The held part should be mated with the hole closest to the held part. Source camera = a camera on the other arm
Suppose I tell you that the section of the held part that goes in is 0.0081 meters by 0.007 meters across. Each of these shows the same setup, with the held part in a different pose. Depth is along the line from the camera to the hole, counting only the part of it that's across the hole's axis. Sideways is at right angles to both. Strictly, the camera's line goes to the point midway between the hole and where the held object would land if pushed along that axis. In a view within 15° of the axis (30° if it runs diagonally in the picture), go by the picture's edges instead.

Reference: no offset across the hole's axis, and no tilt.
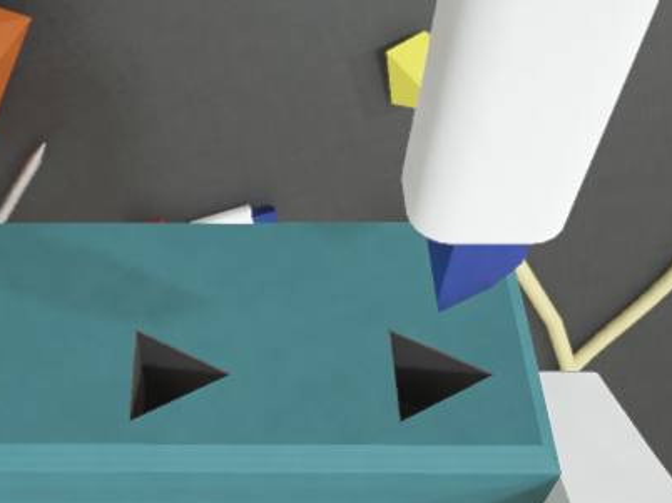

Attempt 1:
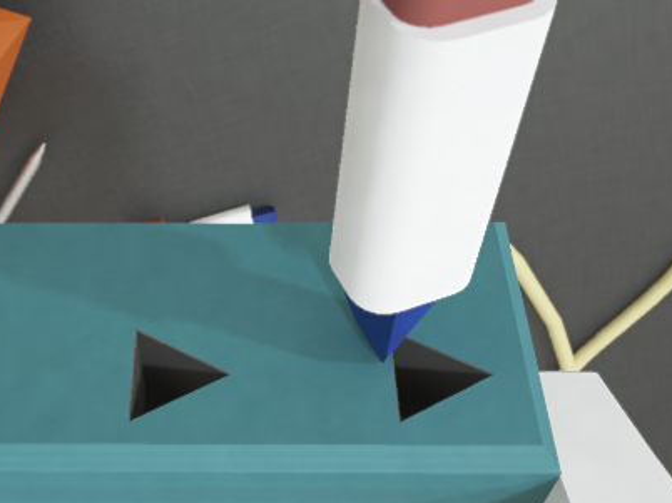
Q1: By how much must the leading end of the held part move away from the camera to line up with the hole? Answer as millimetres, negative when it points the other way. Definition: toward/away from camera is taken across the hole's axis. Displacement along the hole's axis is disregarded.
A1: -2.7
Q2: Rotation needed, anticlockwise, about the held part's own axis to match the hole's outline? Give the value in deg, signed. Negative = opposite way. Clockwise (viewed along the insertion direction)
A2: -22
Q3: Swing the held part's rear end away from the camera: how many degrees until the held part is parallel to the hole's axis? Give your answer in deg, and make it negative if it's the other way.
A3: -1
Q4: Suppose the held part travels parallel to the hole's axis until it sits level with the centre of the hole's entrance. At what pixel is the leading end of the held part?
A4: [383, 339]
